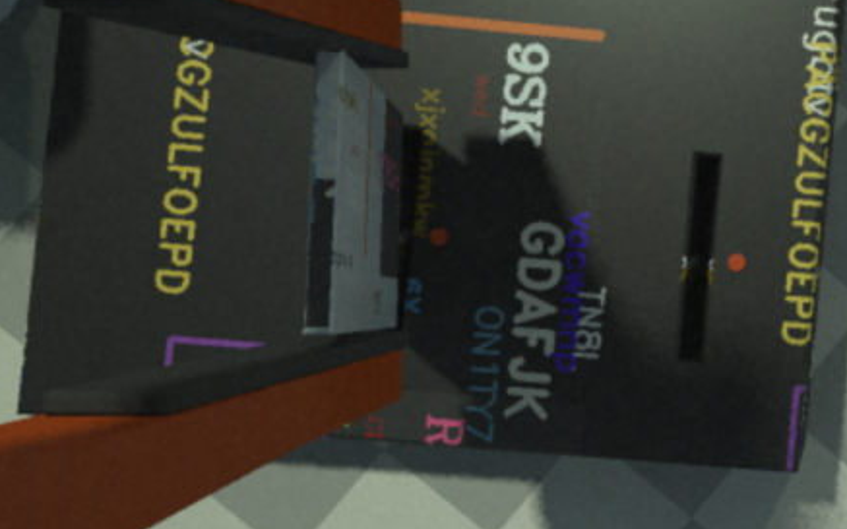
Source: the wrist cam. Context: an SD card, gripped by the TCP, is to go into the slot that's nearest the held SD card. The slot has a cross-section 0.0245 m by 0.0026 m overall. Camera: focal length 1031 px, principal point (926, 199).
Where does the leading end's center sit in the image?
(389, 219)

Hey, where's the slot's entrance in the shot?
(399, 233)

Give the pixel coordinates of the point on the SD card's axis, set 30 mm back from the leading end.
(328, 192)

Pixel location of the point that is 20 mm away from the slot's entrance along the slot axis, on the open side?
(305, 236)

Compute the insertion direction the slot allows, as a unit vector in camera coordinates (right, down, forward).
[-0.06, 0.02, 1.00]

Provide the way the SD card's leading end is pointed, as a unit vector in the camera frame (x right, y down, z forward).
[-0.32, 0.10, 0.94]

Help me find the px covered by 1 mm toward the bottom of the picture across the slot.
8.6

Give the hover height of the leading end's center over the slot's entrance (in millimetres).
3.8 mm

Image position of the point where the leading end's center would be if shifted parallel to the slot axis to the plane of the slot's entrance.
(404, 219)

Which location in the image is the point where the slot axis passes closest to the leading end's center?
(384, 233)

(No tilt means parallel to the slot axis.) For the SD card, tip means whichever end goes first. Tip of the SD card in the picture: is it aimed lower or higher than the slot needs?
lower

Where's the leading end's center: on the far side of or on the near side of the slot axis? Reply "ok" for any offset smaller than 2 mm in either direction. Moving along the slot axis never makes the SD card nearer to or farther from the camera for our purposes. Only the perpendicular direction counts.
ok

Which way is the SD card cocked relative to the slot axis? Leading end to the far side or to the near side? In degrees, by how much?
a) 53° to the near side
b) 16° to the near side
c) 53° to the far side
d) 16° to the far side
d

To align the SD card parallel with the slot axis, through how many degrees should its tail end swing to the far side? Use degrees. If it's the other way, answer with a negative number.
16

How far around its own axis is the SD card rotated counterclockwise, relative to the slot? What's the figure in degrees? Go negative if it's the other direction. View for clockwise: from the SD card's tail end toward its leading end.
5

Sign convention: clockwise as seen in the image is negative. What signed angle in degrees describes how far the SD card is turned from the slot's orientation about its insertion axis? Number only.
5
